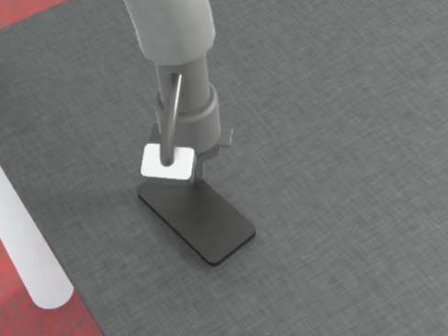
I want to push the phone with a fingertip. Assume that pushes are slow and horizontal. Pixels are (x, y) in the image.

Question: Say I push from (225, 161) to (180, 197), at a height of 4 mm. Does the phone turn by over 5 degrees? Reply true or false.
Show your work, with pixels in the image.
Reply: In the image, it goes mostly left.
The center of mass is at (195, 211).
The push's line passes above the center of mass.
Pushing left, above the center of mass, turns it counterclockwise.
Answer: true
